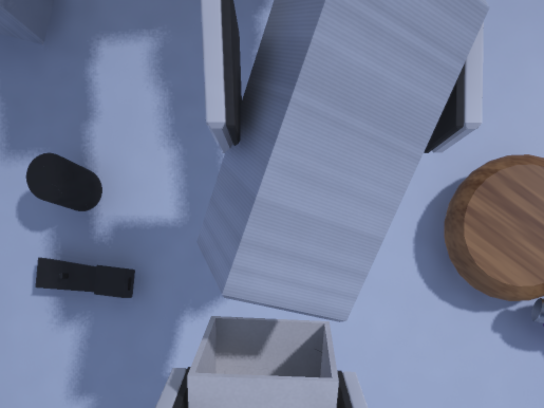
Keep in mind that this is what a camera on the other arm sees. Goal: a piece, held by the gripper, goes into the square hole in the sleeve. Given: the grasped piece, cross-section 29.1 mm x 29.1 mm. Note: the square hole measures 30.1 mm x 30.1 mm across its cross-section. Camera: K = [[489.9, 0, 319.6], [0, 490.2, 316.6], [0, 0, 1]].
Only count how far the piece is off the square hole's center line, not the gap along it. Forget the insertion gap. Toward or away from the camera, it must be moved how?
Away from the camera
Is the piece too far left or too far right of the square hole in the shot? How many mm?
Left, 1 mm
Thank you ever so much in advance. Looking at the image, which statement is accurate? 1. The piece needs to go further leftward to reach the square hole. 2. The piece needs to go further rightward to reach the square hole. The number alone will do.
2
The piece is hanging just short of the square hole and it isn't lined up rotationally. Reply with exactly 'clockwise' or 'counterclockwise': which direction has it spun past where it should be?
counterclockwise
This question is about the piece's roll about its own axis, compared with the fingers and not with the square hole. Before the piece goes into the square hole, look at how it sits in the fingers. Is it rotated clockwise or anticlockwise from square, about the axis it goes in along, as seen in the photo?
It's rotated anticlockwise from square.
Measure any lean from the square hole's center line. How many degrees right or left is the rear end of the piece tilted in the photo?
18° right.
